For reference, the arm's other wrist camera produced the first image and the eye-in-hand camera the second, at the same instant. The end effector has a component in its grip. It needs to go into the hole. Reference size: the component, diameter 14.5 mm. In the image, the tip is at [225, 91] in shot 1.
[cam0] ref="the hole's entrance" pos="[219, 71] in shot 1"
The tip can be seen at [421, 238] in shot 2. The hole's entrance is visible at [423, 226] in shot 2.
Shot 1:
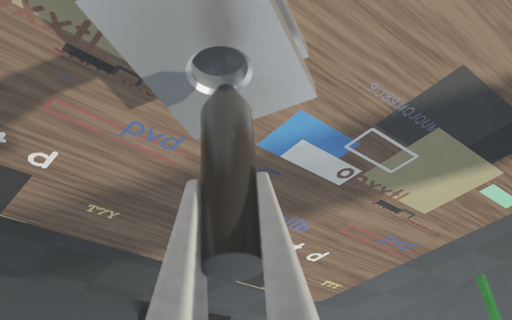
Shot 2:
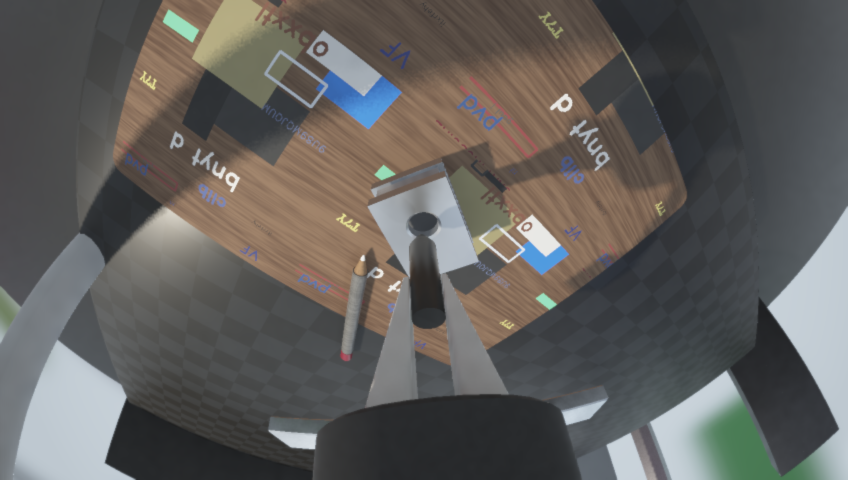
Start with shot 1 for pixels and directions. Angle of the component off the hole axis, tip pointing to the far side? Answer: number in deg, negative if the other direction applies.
0

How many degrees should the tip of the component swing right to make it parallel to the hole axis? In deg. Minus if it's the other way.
0
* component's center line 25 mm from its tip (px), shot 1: [228, 158]
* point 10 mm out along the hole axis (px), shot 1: [220, 95]
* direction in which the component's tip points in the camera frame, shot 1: [-0.07, -0.79, 0.61]
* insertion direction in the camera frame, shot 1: [-0.07, -0.79, 0.60]
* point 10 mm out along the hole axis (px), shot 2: [424, 236]
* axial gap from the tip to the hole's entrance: 9.7 mm
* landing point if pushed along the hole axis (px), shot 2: [420, 228]
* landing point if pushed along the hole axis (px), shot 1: [224, 68]

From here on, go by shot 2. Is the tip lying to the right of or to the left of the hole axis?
left

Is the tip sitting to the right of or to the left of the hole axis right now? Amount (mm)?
1.7 mm left

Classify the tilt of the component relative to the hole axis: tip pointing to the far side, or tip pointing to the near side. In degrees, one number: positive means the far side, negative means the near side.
0

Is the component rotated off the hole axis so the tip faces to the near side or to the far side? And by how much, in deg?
0 degrees
